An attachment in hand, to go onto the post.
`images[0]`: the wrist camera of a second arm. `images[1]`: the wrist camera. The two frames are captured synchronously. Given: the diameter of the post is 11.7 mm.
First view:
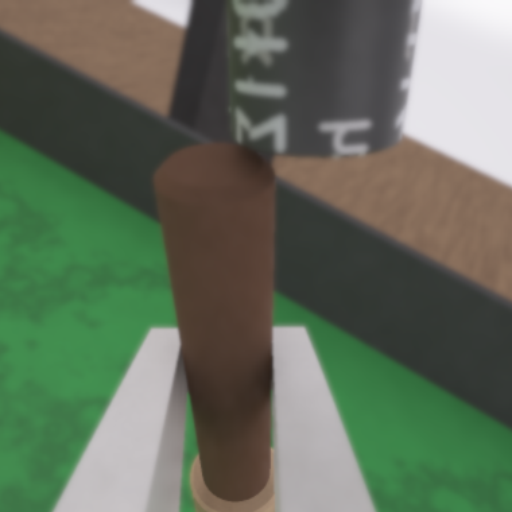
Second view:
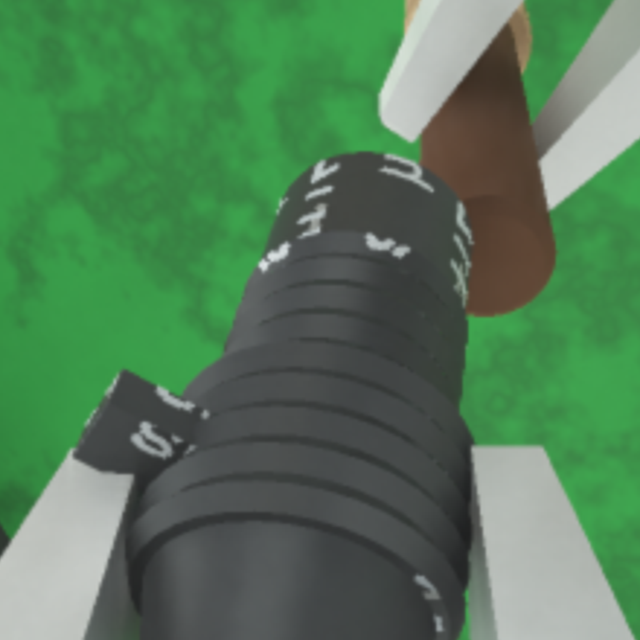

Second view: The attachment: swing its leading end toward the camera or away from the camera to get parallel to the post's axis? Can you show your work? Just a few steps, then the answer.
Leading end at (374, 236)
30 mm back along its center line: (308, 524)
If it were straight, that would be at (352, 479)
The difference has a component of 50.2 px away from the camera
At about 12.46 px/mm, that's 50.2 / 12.46 = 4.0 mm
Its back end leans asin(4.0 / 30) = 8° that way, so its leading end points toward the camera
Answer: Away
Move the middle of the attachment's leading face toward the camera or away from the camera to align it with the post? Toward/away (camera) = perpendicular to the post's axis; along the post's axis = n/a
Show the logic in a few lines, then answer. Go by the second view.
The second view: leading end at (374, 236), post at (487, 265)
The first view: leading end at (314, 136), post at (213, 163)
Let g be the gap along the axis, d the offset away from the second view's camera, and s the offset to the right in the second view
s ≈ -9.3 mm
In the second view it looks -3.2 mm out along the axis: 0.49 g + 0.87 d + 0.09 s = -3.2
In the first view it looks 1.9 mm out along the axis: 0.91 g + 0.36 d - 0.21 s = 1.9
Solving: g = 1.3 mm, d = -3.5 mm
Answer: Away
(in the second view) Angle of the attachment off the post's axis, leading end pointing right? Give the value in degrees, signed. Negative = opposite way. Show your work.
Leading end at (374, 236)
30 mm back along its center line: (308, 524)
If it were straight, that would be at (352, 479)
The difference has a component of 48.7 px left
At about 16.61 px/mm, that's 48.7 / 16.61 = 2.9 mm
Its back end leans asin(2.9 / 30) = 6° that way, so its leading end points right
Answer: 6
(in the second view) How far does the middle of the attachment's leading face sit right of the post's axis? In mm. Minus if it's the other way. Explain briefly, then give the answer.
Leading end at (374, 236), post at (487, 265)
Gap along the axis ≈ 1.4 mm
Pushed straight on, it lands at (374, 229)
Its miss has a component of 112.5 px left
Scale that way ≈ 12.07 px/mm
Offset = 112.5 / 12.07 = 9.3 mm
Answer: -9.3
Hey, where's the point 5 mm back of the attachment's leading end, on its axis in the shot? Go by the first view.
(318, 78)
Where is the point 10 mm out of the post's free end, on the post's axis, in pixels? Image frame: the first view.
(205, 45)
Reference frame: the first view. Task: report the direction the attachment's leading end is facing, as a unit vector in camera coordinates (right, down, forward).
[0.02, 0.84, 0.54]
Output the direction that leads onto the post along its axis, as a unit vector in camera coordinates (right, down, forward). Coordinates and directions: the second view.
[0.05, -0.61, 0.79]
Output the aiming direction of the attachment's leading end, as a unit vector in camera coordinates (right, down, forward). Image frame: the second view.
[0.14, -0.71, 0.69]
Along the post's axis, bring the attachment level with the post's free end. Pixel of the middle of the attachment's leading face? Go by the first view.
(313, 150)
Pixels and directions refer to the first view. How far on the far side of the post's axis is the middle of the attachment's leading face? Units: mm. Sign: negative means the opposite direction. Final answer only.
2.7
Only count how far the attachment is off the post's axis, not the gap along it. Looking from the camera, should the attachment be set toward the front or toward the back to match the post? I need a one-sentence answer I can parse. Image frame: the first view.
It should be set toward the front.
